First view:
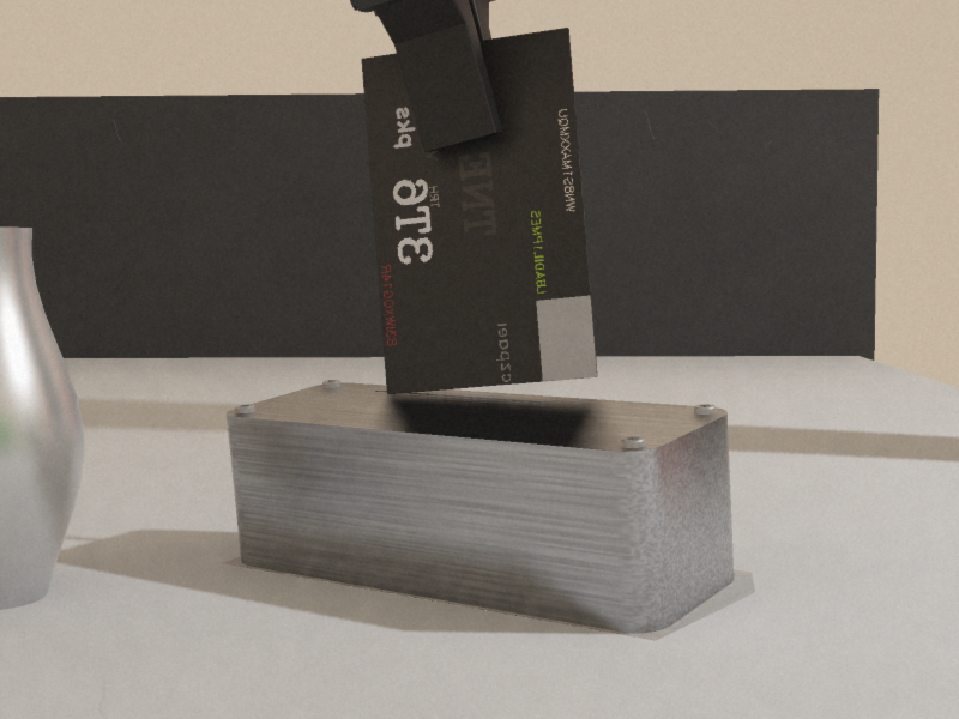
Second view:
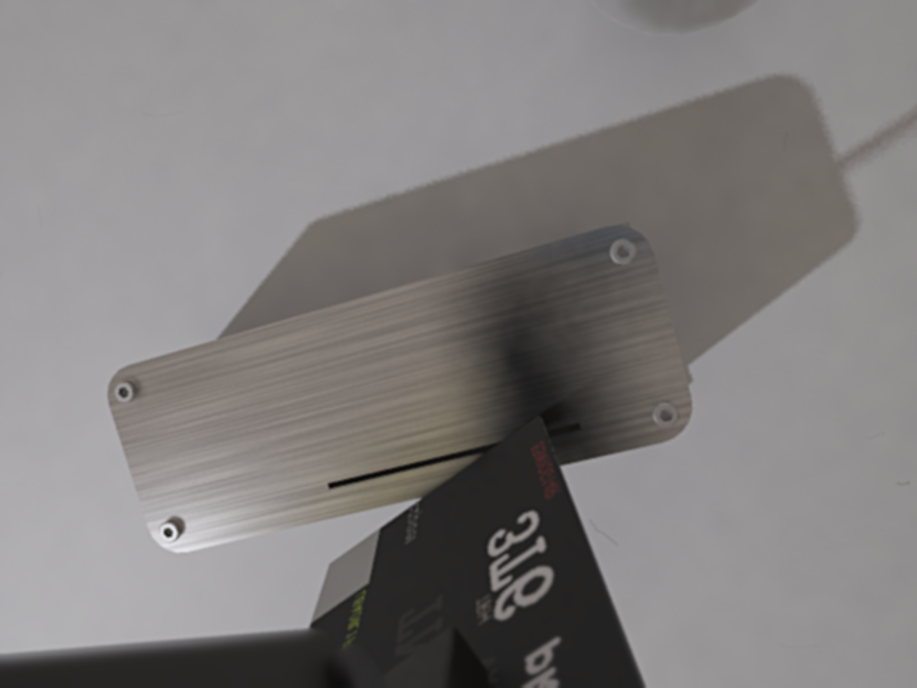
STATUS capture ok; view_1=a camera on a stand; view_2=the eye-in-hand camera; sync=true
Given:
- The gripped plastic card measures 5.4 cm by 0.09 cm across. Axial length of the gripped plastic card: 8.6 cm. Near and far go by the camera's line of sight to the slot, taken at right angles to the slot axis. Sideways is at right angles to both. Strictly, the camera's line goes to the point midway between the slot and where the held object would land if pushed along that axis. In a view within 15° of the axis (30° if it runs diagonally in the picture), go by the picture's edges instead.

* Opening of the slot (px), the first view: (460, 396)
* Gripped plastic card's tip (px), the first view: (490, 386)
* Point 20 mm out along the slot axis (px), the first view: (454, 316)
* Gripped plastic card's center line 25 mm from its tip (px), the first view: (482, 285)
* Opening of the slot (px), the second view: (449, 457)
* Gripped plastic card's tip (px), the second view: (433, 492)
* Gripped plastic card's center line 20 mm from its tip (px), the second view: (429, 543)
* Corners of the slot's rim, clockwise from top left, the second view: (331, 482), (574, 423), (576, 430), (333, 488)
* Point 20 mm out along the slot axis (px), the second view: (430, 488)
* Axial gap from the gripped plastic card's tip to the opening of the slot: 1.8 mm
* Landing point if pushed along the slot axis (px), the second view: (434, 489)
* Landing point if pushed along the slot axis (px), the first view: (490, 393)

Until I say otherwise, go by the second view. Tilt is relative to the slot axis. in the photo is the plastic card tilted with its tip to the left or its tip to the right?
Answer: left

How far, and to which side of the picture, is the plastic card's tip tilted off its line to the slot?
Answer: 11.5° to the left

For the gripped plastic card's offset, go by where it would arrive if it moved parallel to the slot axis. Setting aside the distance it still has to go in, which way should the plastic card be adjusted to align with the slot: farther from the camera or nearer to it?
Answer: Nearer

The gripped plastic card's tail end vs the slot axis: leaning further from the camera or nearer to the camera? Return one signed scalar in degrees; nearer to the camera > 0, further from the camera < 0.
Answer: -1.2

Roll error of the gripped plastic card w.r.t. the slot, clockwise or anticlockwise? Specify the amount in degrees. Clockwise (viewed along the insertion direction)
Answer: Anticlockwise, 20.7°

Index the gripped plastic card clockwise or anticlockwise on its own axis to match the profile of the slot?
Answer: Clockwise
